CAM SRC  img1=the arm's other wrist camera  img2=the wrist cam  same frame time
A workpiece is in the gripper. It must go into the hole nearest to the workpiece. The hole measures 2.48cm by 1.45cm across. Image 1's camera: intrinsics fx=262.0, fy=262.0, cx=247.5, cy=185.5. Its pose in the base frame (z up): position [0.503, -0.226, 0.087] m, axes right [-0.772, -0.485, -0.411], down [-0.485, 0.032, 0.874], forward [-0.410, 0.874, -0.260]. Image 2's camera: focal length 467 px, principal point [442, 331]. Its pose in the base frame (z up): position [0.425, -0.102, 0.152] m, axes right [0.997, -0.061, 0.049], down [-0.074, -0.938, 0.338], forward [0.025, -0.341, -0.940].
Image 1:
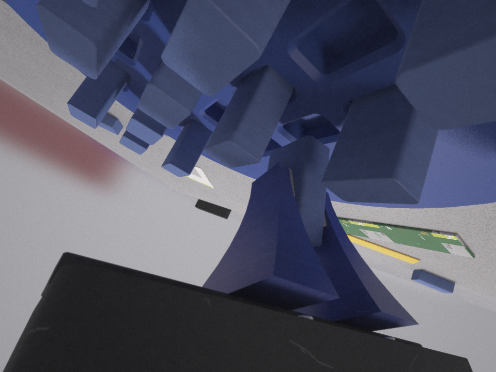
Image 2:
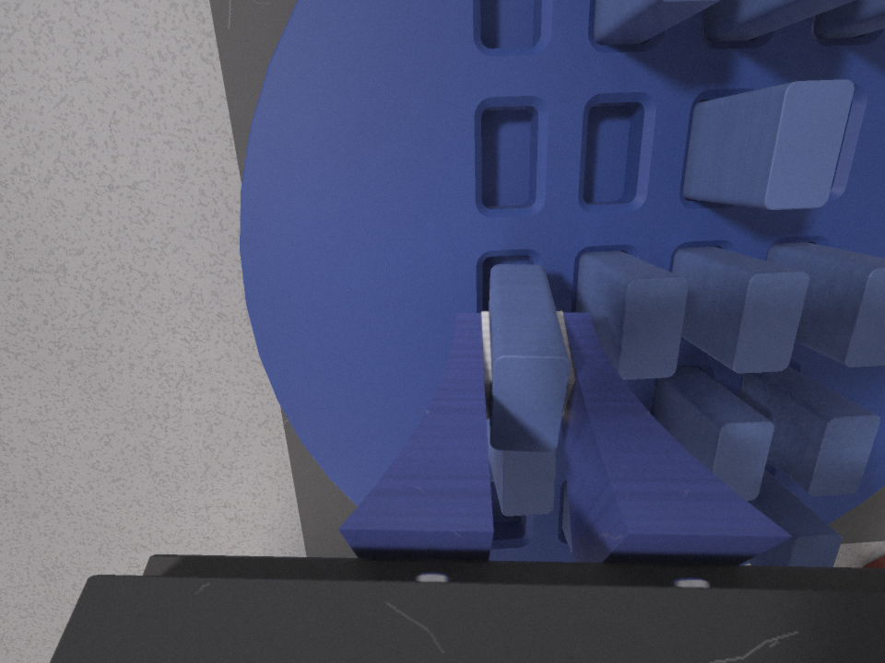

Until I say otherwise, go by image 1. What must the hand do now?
Tilt the workpiece's back end 13° to the left and 6° further from the camera, pivoting on its leading end. Shift the workpiece 0.6 mm to the right and 1.0 mm nearer to the camera. Then slide it straight in.
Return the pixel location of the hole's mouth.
[307, 132]
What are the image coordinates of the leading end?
[298, 151]
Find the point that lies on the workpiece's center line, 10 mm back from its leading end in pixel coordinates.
[295, 171]
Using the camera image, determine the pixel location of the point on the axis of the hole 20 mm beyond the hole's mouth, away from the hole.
[290, 172]
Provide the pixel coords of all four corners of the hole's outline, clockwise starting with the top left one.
[278, 129], [318, 115], [341, 137], [299, 146]
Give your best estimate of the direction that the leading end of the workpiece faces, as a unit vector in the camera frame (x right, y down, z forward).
[0.19, -0.90, 0.38]
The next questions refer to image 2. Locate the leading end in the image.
[515, 306]
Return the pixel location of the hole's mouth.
[509, 300]
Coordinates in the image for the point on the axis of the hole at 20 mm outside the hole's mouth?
[524, 323]
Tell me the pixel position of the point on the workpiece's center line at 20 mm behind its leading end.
[520, 349]
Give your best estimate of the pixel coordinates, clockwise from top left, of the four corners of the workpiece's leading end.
[490, 263], [546, 264], [537, 344], [487, 343]
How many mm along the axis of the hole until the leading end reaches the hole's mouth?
9.2 mm
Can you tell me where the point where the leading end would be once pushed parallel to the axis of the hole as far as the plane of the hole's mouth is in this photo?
[508, 296]
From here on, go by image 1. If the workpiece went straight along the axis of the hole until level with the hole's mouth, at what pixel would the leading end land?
[306, 133]
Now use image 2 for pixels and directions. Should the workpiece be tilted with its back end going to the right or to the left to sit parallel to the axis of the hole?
Right
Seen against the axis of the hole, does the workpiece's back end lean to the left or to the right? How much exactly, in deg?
Left, 7°
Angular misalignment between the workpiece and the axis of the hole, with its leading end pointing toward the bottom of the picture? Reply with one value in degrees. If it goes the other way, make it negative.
-13
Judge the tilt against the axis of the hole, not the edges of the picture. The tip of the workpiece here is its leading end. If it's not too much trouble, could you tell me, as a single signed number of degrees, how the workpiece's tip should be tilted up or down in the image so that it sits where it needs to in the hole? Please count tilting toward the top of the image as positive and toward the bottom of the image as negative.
-13°
